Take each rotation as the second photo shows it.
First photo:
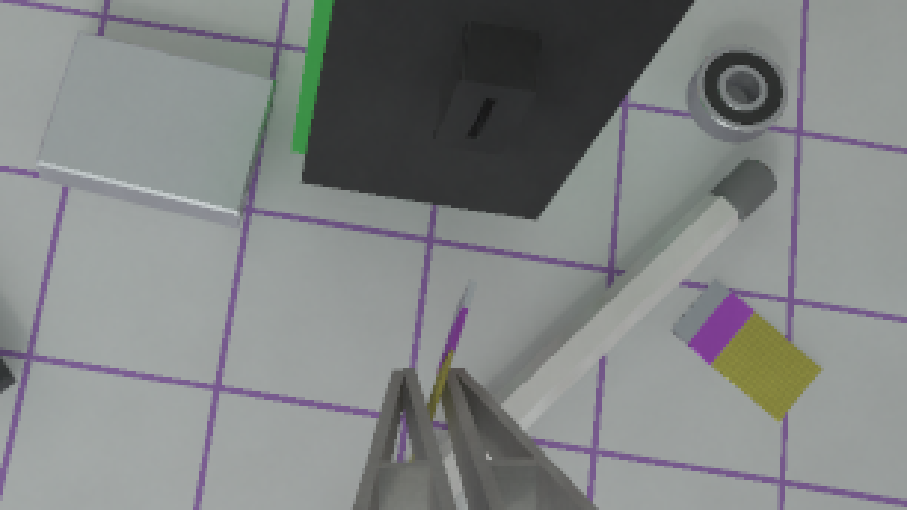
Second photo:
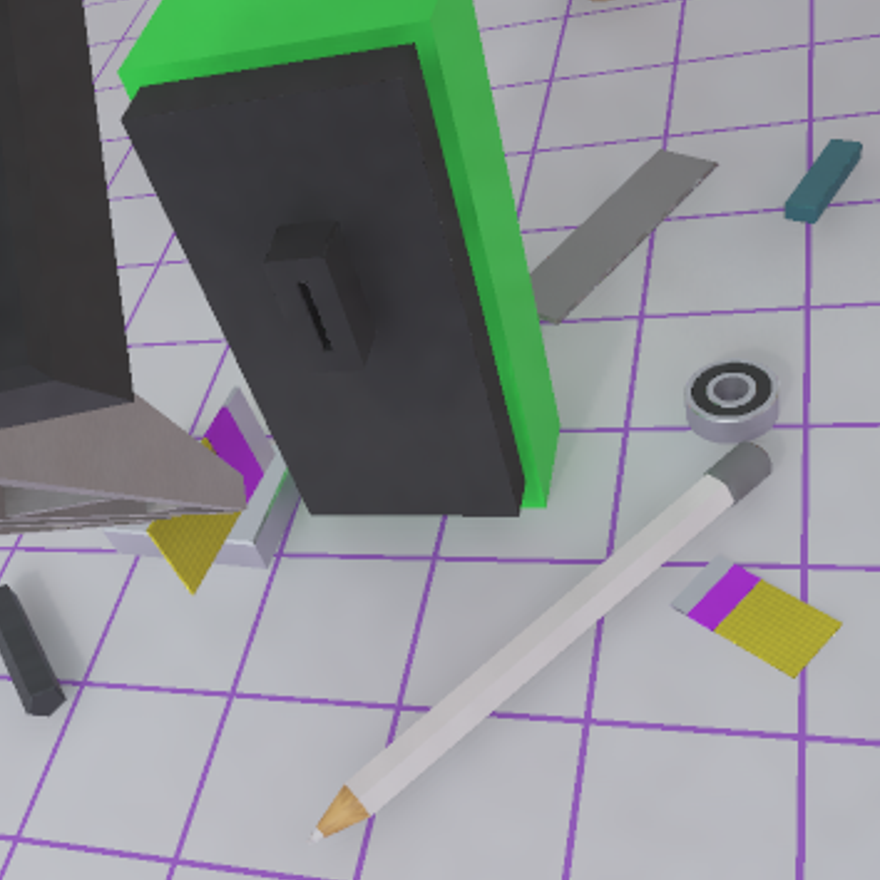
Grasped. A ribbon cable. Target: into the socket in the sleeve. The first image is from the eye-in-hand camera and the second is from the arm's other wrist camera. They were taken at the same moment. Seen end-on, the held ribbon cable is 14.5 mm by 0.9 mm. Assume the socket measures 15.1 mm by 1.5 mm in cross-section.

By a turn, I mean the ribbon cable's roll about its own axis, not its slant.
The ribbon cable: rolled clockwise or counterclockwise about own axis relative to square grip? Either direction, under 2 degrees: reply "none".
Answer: none
